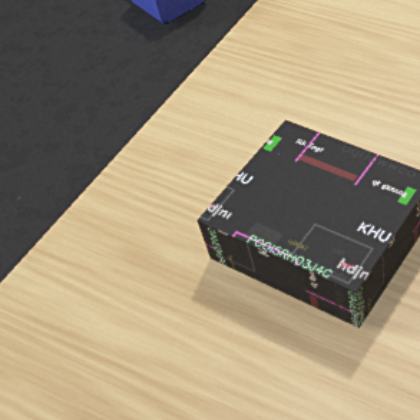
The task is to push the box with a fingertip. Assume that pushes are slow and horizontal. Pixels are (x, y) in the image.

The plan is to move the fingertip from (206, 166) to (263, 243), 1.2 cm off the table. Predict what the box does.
It slides, and turns counterclockwise by about 30° (seen from above).
